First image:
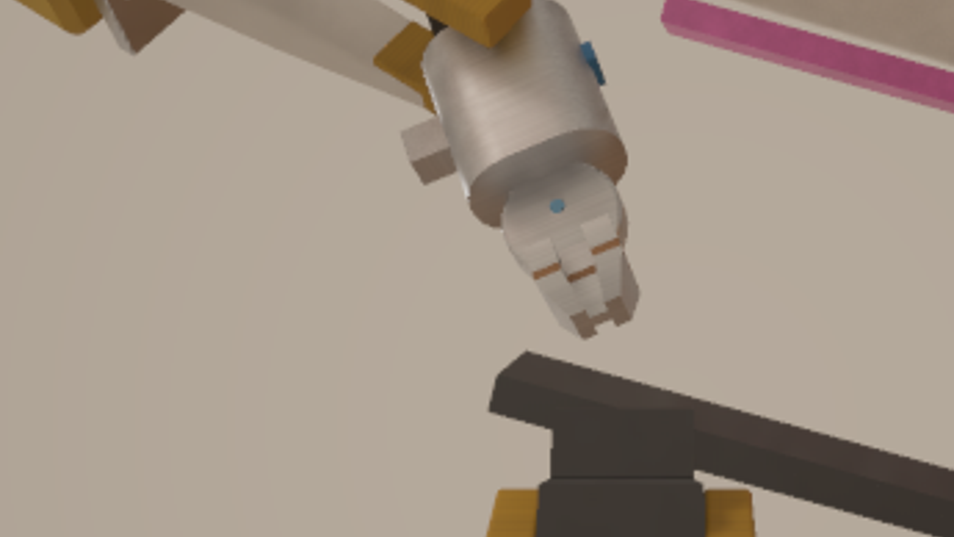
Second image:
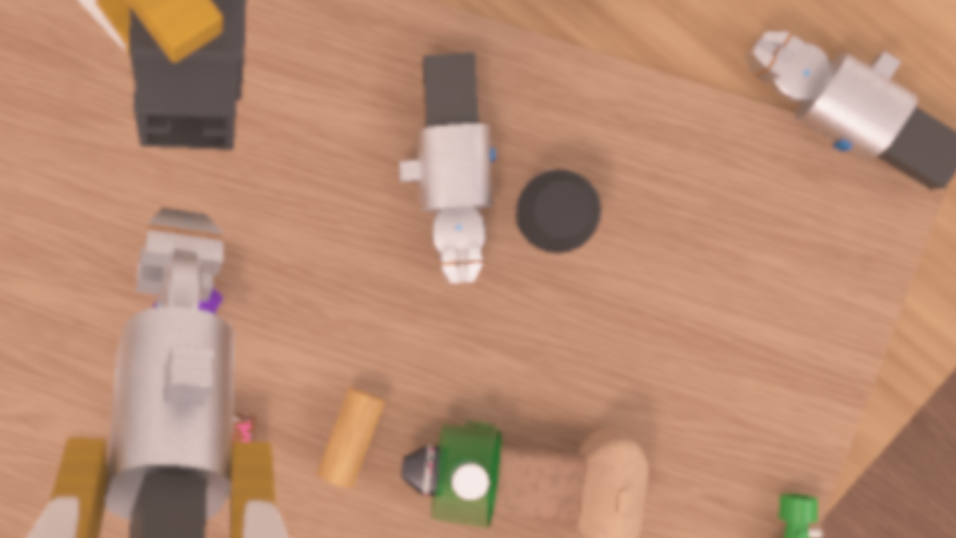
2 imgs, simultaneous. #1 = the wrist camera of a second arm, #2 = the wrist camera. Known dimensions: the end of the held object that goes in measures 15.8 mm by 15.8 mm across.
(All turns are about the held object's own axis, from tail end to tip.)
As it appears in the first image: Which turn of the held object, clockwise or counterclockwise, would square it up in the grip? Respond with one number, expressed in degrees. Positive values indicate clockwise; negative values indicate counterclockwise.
11

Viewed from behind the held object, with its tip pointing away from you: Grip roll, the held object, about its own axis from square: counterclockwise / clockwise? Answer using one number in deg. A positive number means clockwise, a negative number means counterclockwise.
11

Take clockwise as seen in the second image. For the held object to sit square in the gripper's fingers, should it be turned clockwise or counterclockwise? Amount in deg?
counterclockwise, 11 deg
